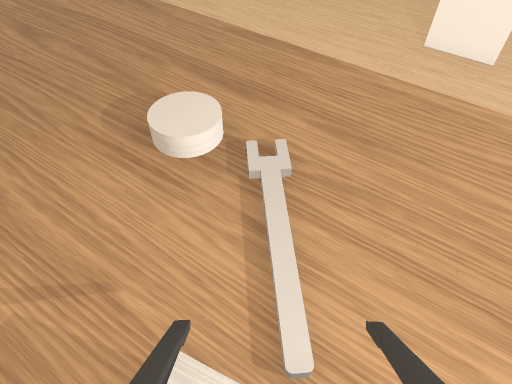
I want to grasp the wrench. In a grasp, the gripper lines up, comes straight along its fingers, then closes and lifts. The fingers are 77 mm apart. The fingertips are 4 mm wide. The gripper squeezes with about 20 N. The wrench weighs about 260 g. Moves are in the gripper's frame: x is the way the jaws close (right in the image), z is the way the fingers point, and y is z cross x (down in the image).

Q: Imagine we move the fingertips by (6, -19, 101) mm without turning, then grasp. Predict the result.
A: It's held firmly, and lifts cleanly.
